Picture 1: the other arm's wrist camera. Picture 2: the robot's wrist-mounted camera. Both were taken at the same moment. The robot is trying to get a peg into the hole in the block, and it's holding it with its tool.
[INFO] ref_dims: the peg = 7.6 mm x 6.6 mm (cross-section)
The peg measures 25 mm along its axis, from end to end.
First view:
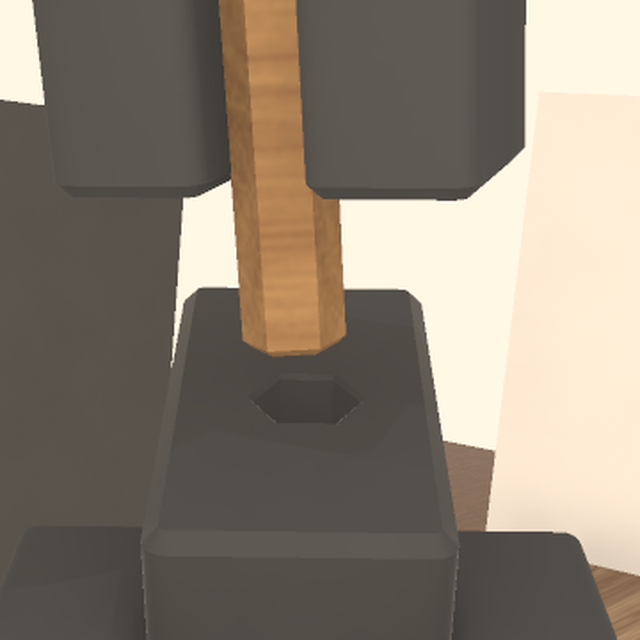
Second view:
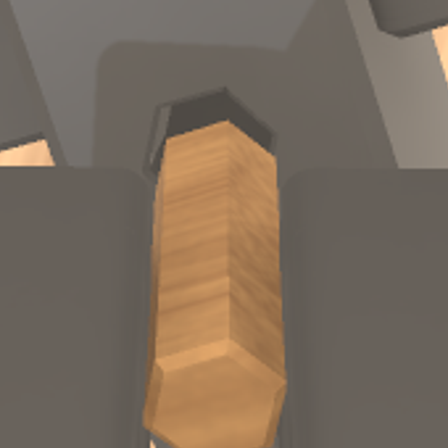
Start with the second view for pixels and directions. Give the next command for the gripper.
Tilt the peg's back end 9° left and 5° towards the camera, pivoting on its tip. Shift the peg 0.7 mm left and 0.6 mm away from the camera. Then slide it straight in.
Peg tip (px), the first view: [294, 344]
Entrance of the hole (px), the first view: [306, 397]
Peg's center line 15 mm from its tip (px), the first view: [282, 137]
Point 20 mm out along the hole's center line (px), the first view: [310, 138]
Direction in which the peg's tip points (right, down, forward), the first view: [0.06, 0.92, 0.38]
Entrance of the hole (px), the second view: [209, 153]
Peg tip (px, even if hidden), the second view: [215, 172]
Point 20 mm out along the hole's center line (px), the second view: [163, 270]
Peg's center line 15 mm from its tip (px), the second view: [214, 300]
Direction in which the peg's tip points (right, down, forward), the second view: [0.02, -0.40, 0.92]
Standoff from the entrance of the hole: 4.5 mm
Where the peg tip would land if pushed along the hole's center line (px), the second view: [223, 149]
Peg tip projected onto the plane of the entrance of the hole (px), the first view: [294, 397]
